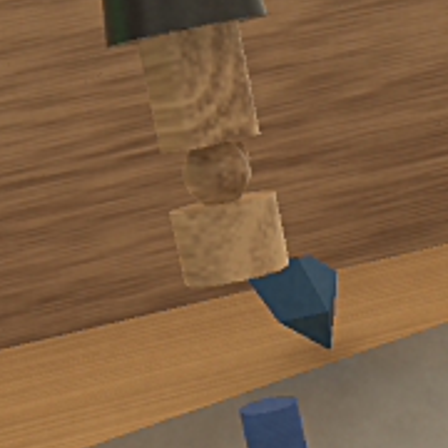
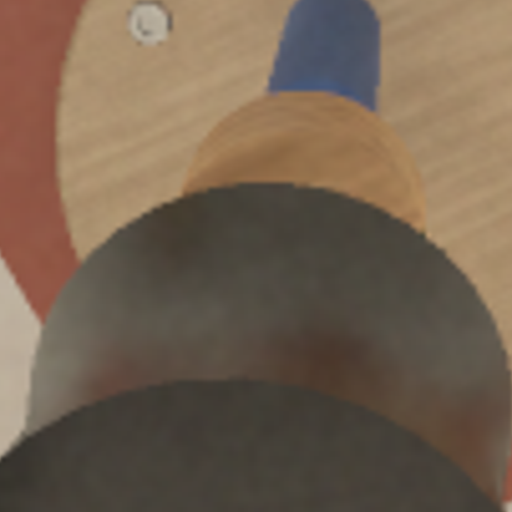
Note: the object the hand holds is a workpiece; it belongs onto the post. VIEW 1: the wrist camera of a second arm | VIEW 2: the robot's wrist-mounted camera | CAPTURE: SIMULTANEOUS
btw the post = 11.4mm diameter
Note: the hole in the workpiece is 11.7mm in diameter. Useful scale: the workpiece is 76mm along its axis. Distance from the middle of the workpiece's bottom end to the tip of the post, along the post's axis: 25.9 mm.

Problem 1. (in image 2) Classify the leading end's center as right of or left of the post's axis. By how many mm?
right, 0.1 mm
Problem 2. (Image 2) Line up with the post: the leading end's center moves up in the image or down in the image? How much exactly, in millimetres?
down, 0.7 mm
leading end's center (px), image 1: (237, 274)
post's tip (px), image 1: (268, 404)
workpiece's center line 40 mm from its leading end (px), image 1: (192, 58)
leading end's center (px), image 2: (304, 209)
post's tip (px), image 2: (315, 138)
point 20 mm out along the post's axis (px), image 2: (306, 196)
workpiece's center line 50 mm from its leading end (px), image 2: (267, 451)
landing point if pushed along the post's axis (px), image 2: (316, 131)
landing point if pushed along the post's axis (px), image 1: (264, 405)
